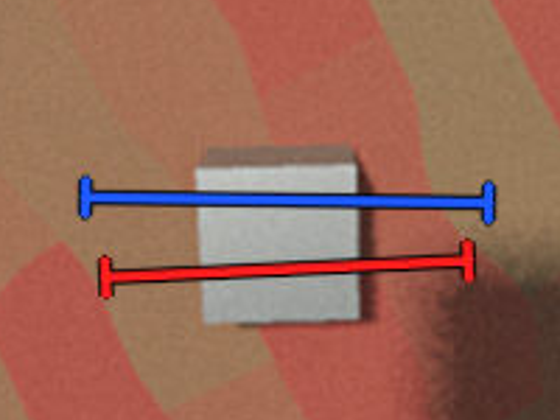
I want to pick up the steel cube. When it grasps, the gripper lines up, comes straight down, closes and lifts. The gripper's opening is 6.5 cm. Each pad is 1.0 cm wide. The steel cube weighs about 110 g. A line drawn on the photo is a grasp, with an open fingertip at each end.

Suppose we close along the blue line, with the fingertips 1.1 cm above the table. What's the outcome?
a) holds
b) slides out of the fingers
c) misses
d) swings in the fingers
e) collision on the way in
a
